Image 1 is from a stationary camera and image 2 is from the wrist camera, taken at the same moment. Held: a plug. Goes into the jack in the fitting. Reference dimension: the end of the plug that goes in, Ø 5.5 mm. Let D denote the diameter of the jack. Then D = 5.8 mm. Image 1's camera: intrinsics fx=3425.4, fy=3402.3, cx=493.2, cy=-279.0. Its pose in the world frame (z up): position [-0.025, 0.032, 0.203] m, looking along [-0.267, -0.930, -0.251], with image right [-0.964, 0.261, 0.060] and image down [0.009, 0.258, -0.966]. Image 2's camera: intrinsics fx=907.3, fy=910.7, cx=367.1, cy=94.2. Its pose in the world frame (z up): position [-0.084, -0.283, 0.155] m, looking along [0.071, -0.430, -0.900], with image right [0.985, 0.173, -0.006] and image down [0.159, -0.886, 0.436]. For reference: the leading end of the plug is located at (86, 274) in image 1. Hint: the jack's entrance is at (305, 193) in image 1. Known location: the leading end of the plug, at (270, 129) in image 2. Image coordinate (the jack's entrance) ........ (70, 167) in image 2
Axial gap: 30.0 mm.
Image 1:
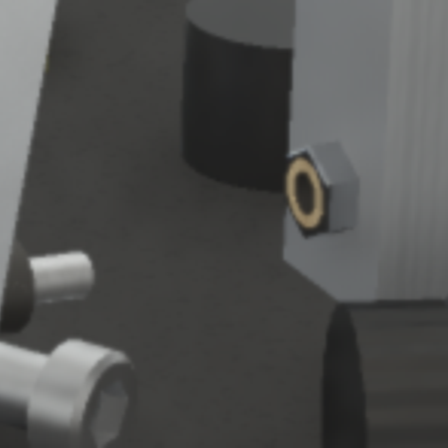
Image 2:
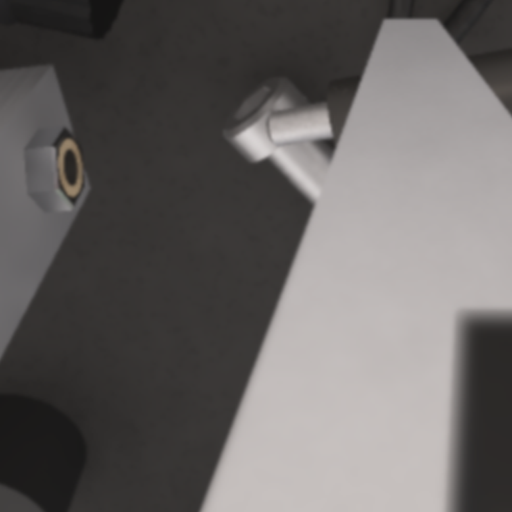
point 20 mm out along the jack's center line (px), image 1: (162, 218)
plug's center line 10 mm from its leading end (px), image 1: (15, 283)
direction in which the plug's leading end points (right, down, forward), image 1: [0.76, -0.01, 0.64]
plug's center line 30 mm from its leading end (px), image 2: (461, 97)
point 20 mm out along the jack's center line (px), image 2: (200, 153)
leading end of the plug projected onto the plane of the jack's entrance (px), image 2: (81, 150)
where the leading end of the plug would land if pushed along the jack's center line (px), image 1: (302, 233)
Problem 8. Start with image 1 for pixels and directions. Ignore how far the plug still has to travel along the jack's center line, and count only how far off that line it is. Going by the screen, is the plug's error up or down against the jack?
The error is down on the screen.
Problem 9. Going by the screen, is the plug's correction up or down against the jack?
The correction is up on the screen.
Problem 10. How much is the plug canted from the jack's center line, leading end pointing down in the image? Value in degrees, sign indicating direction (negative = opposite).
3
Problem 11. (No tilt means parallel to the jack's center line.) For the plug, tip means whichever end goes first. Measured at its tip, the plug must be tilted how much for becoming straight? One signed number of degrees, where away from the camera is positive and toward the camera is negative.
-9°
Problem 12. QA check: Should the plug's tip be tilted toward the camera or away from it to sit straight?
The tip should be tilted 9° toward the camera.
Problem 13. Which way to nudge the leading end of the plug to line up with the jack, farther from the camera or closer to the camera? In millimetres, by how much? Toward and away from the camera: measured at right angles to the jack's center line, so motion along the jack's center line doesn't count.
closer, 2.7 mm
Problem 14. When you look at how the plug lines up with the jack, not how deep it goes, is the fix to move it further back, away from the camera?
No
